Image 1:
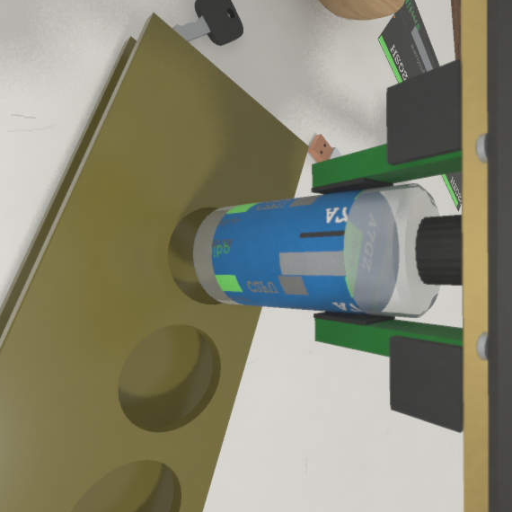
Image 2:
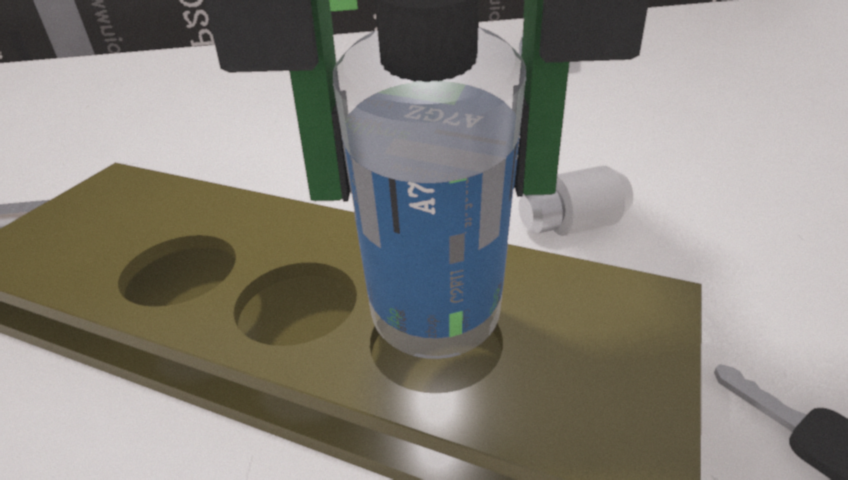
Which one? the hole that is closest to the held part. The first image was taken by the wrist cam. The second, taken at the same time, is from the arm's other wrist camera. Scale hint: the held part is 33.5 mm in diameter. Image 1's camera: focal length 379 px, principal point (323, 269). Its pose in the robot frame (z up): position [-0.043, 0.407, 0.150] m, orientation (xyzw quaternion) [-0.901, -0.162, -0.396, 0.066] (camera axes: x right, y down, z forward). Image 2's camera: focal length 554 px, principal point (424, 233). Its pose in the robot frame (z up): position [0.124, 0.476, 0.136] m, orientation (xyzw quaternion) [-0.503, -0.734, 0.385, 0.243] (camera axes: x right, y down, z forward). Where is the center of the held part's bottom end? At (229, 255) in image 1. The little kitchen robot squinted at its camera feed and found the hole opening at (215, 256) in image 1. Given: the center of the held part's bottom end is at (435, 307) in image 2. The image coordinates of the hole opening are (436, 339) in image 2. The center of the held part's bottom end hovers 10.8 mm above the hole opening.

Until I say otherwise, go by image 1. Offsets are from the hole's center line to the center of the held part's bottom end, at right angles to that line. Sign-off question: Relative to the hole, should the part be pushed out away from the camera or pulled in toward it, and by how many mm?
Out away from the camera, 1.0 mm
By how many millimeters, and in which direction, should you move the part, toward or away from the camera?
1.0 mm away from the camera
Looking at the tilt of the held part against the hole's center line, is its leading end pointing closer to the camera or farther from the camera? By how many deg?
9 degrees closer
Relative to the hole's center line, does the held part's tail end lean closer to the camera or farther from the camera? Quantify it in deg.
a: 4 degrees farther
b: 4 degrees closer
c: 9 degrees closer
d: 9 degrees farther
d
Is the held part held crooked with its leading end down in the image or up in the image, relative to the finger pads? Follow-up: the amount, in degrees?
0 degrees
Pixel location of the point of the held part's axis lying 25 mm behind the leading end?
(285, 254)
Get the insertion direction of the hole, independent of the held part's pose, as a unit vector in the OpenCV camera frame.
[-0.74, -0.01, 0.68]
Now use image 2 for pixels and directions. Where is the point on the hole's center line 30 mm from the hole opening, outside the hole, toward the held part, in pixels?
(433, 251)
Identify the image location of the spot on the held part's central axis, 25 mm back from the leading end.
(433, 240)
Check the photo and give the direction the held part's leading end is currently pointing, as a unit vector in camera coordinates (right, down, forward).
[0.03, 0.71, 0.71]
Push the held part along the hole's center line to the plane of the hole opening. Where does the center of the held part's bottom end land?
(436, 336)
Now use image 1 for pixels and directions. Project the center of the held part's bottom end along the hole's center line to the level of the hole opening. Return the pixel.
(212, 256)
